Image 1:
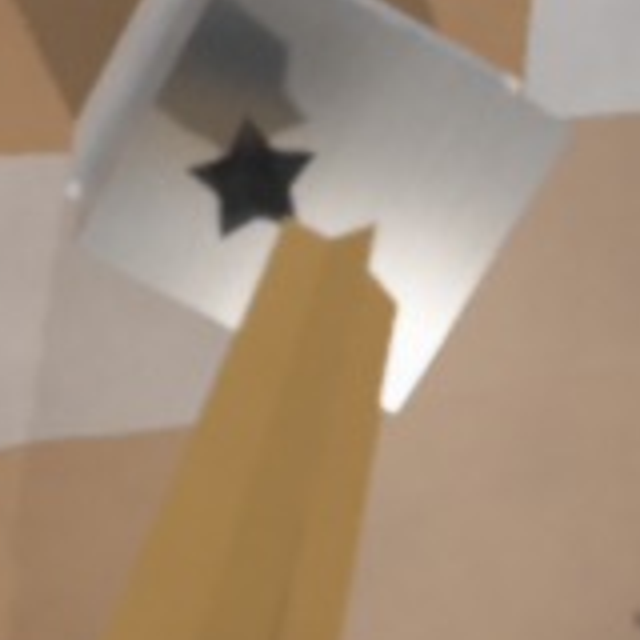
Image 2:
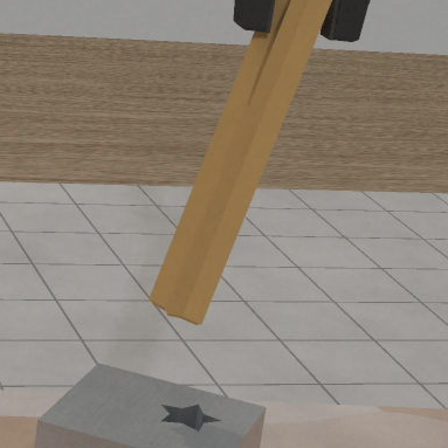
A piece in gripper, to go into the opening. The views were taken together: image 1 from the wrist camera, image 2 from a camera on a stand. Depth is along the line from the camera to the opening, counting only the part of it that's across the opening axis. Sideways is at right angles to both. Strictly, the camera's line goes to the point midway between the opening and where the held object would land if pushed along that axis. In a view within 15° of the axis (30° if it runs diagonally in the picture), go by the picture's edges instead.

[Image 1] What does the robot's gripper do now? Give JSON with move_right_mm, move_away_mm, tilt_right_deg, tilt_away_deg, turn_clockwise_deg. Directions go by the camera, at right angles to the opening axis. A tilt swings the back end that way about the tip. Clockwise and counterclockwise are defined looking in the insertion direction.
{"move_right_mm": -3.5, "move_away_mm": -5.7, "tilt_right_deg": 16, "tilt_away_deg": 2, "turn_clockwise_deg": 29}
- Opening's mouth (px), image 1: [253, 182]
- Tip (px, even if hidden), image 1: [329, 273]
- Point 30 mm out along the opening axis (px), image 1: [282, 250]
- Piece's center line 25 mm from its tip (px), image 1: [296, 380]
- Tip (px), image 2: [177, 314]
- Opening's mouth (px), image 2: [188, 416]
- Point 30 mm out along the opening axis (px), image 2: [203, 307]
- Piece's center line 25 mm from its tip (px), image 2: [213, 222]
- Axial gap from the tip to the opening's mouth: 26.3 mm
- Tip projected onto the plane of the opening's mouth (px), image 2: [164, 409]
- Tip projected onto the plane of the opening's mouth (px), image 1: [297, 210]
